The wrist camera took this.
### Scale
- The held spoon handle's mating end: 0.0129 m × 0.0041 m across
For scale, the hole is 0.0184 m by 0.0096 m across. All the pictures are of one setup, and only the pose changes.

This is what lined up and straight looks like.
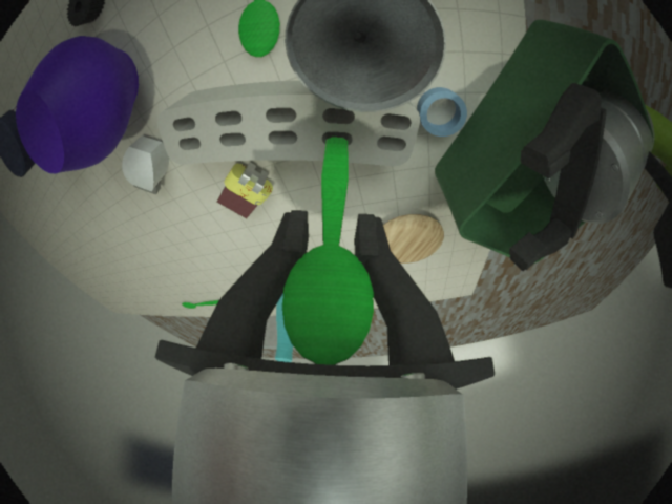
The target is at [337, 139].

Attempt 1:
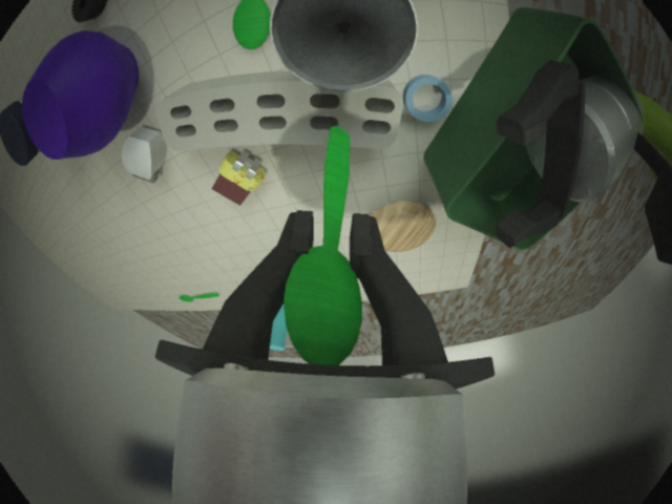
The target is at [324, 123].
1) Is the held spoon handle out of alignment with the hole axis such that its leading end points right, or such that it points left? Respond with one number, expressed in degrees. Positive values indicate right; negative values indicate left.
+1
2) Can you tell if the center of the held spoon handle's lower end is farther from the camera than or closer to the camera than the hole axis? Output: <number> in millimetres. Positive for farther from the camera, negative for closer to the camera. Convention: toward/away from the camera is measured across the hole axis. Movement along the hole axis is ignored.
-2
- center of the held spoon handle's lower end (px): [340, 129]
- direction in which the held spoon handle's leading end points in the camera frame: [0.05, -0.84, 0.54]

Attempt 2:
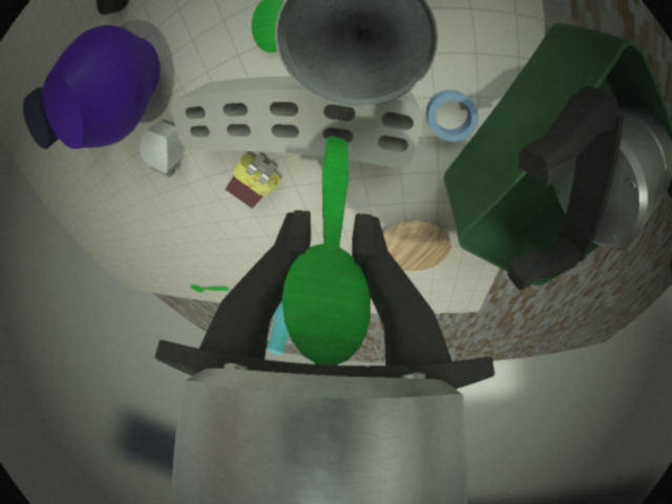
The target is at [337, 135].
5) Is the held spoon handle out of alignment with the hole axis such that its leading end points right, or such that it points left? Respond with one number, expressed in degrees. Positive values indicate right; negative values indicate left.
-8
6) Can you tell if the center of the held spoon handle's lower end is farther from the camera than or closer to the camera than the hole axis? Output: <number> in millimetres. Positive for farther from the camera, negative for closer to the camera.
+2
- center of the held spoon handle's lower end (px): [337, 139]
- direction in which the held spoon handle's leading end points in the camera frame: [0.03, -0.79, 0.61]

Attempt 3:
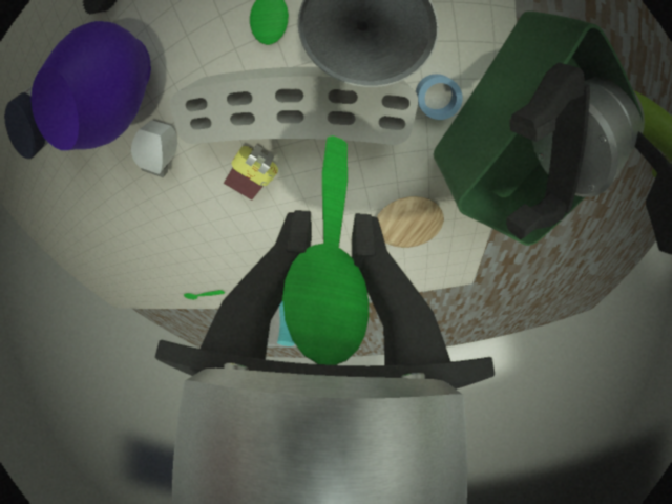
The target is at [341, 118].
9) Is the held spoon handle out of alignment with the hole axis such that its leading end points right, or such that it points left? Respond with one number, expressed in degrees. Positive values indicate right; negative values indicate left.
0
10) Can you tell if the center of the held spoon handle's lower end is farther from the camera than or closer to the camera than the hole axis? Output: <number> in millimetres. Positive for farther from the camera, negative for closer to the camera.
+7
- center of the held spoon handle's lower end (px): [337, 138]
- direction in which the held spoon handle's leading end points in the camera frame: [0.03, -0.79, 0.61]

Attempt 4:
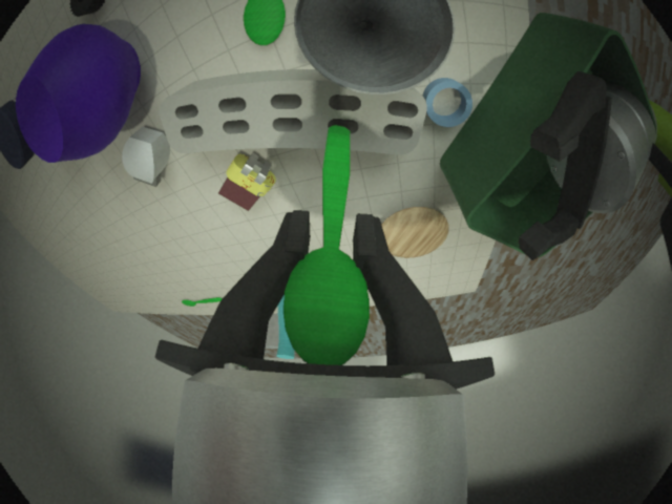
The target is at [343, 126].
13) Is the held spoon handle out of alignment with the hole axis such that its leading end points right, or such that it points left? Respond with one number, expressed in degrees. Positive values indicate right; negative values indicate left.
+1
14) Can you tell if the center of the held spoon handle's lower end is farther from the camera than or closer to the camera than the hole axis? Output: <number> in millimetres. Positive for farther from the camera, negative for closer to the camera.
0
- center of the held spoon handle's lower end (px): [339, 127]
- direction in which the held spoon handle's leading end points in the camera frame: [0.04, -0.85, 0.52]

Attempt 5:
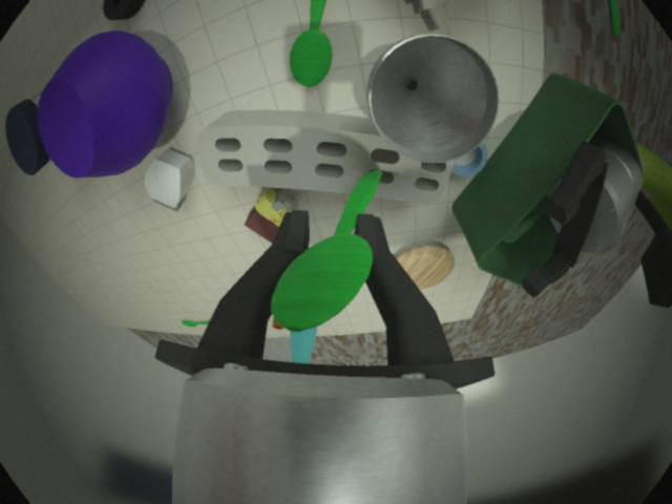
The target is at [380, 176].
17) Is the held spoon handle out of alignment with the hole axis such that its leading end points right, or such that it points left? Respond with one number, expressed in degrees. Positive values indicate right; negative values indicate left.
+10
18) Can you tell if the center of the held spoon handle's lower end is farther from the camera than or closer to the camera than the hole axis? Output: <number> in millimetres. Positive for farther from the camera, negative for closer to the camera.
-5
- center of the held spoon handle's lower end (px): [372, 173]
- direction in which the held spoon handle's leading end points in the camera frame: [0.26, -0.54, 0.80]
